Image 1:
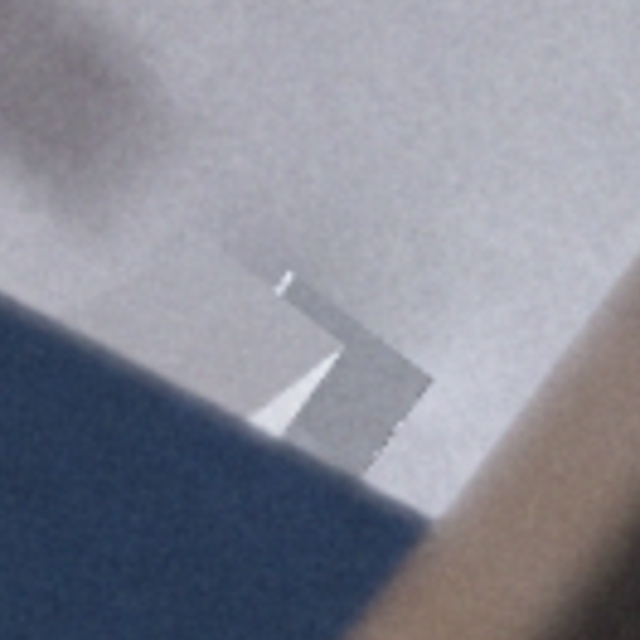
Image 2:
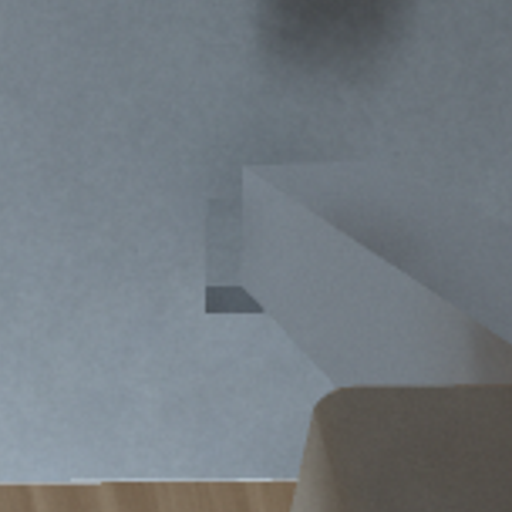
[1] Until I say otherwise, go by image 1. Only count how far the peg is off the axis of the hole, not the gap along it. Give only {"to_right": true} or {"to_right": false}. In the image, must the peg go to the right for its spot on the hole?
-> {"to_right": true}
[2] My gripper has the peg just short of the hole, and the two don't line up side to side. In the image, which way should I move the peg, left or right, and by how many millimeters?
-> Right, 3.4 mm
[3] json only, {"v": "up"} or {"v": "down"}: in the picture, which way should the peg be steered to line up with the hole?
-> {"v": "down"}
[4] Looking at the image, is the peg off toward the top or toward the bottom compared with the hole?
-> It's off toward the top of the image.
